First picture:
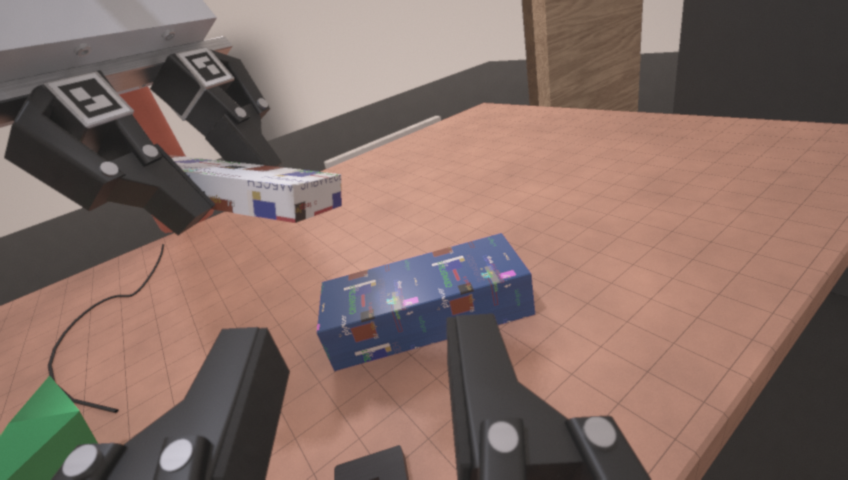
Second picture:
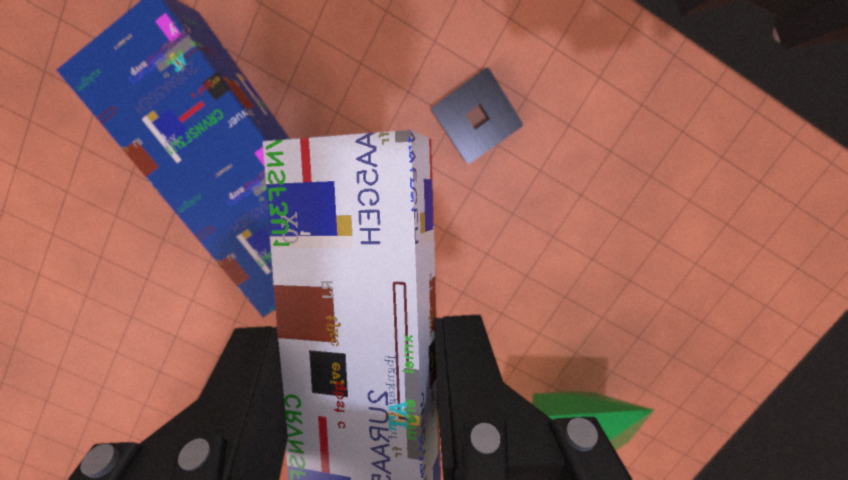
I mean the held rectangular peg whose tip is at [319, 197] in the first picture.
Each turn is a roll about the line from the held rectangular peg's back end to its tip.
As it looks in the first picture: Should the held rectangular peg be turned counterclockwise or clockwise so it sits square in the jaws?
counterclockwise
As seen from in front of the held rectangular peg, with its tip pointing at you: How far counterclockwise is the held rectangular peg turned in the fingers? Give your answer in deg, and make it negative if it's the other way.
-16
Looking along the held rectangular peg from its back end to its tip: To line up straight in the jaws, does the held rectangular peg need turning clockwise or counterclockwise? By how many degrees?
clockwise, 16°
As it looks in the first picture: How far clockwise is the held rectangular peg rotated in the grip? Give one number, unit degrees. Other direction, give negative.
+16
